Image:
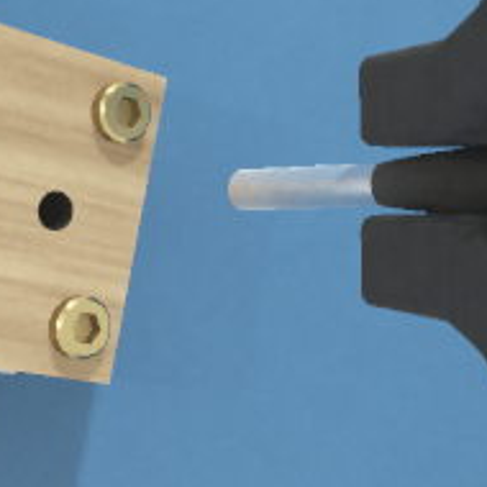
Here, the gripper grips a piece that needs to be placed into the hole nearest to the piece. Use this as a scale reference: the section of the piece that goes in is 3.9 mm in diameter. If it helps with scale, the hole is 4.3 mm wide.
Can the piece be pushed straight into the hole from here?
No. Swing the piece's tail end 12 deg closer to the camera, pivoting on its tip. Move the piece 2.2 mm down in the image and 4.1 mm closer to the camera. Then push it straight in.
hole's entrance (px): [55, 210]
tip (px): [241, 190]
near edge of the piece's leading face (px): [227, 189]
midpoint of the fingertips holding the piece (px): [431, 180]
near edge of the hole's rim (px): [37, 210]
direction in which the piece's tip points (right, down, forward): [-0.82, 0.05, 0.57]
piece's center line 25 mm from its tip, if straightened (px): [427, 189]
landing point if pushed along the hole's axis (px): [89, 190]
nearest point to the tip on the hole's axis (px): [205, 213]
